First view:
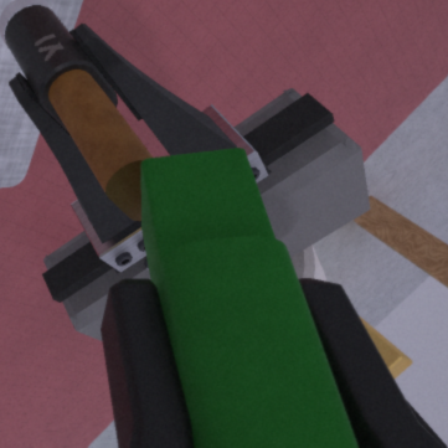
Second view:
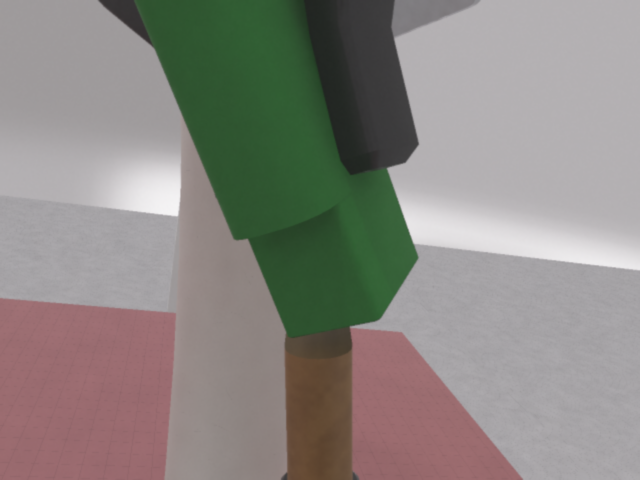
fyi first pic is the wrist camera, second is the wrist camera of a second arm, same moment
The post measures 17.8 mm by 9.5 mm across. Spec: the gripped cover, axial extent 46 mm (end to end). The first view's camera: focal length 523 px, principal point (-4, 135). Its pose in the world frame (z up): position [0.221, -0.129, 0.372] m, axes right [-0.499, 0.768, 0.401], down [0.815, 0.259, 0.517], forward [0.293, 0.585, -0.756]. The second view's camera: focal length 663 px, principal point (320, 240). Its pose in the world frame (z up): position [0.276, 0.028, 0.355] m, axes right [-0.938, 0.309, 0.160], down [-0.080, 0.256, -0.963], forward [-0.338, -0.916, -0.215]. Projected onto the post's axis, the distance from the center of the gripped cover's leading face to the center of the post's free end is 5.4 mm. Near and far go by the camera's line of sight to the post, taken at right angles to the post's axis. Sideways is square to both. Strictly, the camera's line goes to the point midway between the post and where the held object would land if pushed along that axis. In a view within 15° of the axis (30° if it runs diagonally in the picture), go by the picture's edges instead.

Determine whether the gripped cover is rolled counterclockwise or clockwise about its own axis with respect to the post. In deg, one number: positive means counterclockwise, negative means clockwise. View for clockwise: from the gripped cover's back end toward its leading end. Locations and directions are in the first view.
-23

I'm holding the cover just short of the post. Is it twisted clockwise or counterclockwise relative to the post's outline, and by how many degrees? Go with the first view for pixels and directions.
Clockwise, 23 degrees.

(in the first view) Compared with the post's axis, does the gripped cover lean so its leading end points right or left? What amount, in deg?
20° right

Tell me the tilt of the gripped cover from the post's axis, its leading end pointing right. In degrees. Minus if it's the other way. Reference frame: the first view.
+20

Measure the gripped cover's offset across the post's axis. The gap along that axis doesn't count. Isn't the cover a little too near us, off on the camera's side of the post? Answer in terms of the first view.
Yes

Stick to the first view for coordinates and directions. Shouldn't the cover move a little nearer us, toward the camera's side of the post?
No

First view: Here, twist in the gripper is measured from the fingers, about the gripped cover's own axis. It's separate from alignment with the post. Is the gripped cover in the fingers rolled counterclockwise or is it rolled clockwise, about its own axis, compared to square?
counterclockwise
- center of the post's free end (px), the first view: (142, 192)
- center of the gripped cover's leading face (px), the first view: (187, 192)
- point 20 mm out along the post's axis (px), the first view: (210, 293)
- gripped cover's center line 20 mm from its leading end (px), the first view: (219, 321)
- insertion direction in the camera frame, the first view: [-0.28, -0.63, 0.72]
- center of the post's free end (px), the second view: (318, 334)
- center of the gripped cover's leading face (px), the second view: (358, 296)
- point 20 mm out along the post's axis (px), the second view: (316, 198)
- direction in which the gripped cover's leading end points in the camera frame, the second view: [0.35, 0.91, 0.21]
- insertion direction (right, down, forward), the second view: [0.01, 0.97, 0.22]
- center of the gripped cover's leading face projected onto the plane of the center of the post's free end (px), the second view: (358, 331)
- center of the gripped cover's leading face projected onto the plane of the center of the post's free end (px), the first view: (169, 168)

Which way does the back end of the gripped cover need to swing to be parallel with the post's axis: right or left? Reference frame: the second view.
right

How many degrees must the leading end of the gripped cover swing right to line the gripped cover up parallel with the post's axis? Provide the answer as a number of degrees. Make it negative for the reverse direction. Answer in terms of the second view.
-20
